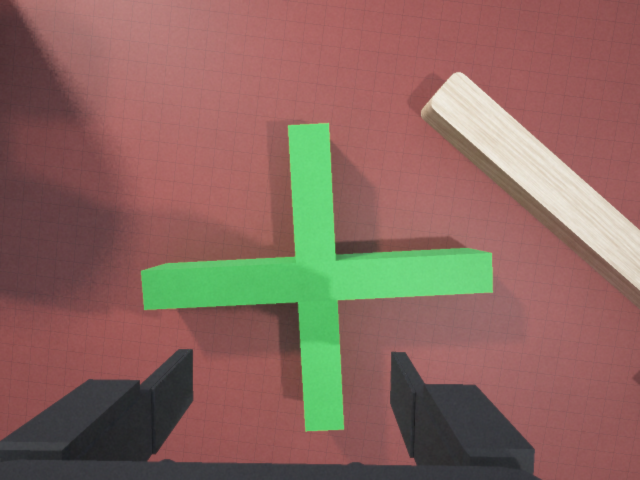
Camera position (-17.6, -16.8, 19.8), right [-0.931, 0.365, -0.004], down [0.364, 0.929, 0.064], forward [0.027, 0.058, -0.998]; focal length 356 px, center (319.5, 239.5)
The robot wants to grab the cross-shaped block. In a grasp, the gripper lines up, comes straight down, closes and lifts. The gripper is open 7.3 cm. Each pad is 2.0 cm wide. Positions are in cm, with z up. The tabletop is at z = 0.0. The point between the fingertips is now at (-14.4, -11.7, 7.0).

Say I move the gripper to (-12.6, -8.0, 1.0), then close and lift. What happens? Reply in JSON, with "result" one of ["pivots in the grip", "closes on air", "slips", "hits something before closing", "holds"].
{"result": "holds"}
